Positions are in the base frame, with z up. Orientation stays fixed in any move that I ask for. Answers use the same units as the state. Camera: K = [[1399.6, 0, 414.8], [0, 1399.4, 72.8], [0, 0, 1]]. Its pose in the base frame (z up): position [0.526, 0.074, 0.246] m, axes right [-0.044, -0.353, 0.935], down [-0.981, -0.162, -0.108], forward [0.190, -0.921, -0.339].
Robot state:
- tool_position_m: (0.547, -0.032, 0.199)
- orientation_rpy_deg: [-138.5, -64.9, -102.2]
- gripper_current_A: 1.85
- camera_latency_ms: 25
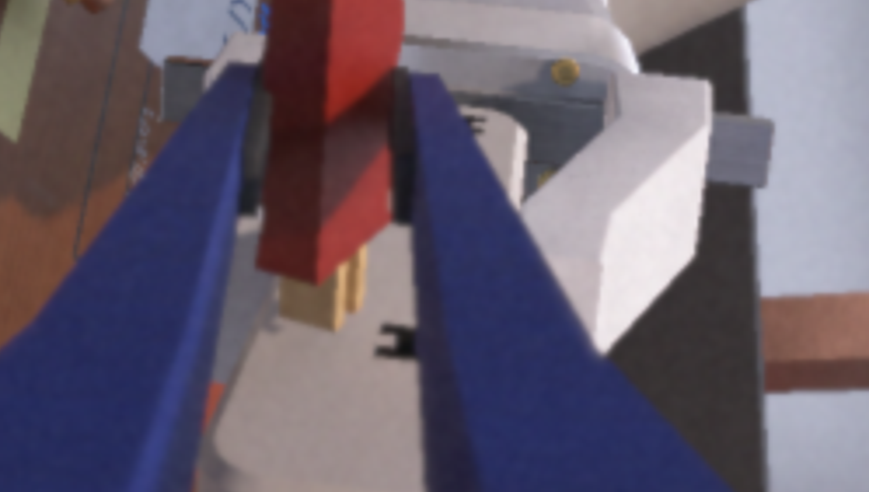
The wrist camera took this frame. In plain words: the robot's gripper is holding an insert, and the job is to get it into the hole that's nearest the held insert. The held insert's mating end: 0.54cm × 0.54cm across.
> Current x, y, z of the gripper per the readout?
(0.547, -0.032, 0.199)
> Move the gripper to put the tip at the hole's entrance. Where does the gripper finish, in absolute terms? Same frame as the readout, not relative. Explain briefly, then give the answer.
Now at (0.547, -0.032, 0.199)
Move by (-0.003, -0.003, 0.007)
x: 0.547 - 0.003 = 0.544
y: -0.032 - 0.003 = -0.035
z: 0.199 + 0.007 = 0.206
Final answer: (0.544, -0.035, 0.206)
